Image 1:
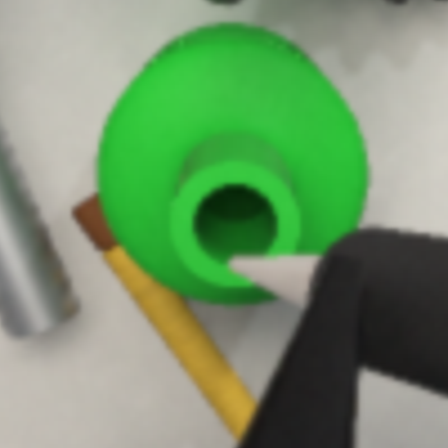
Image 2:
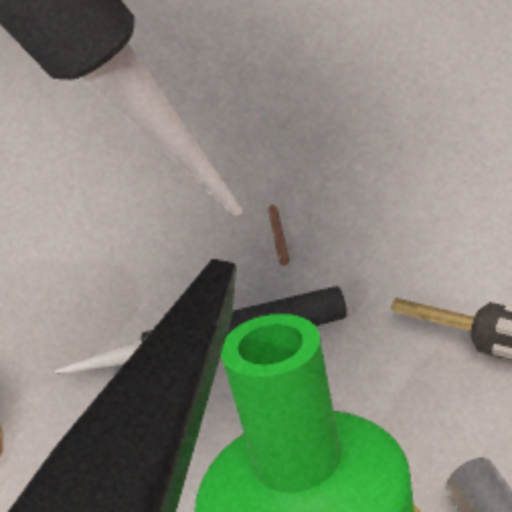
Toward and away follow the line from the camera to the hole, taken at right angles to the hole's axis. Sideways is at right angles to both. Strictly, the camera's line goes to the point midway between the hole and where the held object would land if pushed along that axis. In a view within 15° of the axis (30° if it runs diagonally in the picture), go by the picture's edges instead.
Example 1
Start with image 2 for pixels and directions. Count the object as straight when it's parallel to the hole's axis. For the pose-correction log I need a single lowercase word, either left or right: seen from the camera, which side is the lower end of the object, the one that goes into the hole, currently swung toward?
right

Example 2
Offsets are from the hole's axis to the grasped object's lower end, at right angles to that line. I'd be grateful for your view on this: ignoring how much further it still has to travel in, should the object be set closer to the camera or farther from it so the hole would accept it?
farther

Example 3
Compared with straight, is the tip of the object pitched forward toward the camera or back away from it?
The tip is pitched back away from the camera.

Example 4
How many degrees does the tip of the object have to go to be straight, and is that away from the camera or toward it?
2.3°, toward the camera
